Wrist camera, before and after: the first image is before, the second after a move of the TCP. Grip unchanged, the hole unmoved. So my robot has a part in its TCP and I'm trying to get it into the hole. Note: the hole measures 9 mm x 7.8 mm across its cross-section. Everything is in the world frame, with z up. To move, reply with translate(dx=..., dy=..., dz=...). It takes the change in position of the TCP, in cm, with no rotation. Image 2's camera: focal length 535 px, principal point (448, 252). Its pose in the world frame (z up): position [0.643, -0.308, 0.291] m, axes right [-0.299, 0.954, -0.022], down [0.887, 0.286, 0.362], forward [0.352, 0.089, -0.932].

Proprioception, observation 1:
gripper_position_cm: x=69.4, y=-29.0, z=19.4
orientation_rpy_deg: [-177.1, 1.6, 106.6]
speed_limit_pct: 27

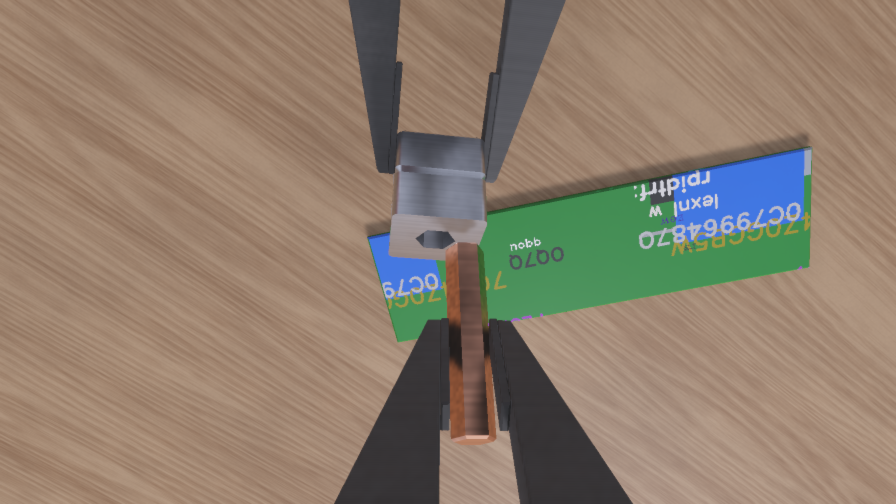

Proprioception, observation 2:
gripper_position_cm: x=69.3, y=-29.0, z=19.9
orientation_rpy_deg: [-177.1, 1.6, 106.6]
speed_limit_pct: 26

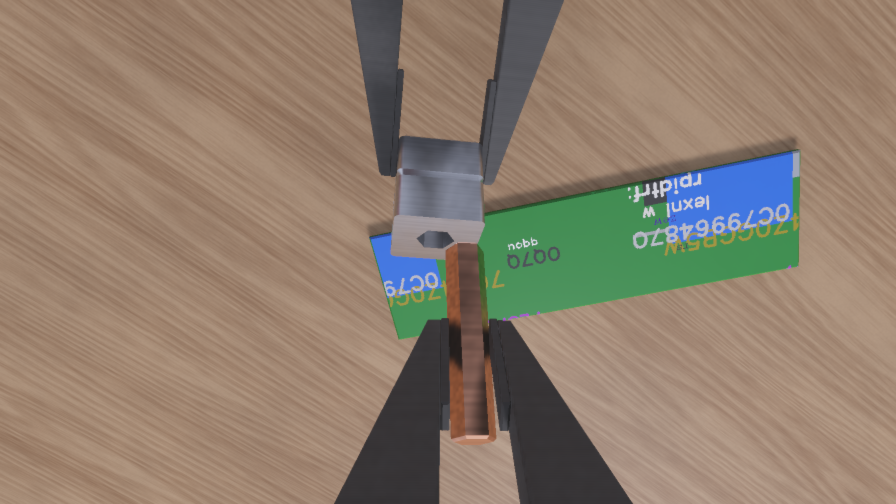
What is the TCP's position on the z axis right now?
19.9 cm
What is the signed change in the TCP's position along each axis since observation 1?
x=-0.1, y=0.0, z=0.5
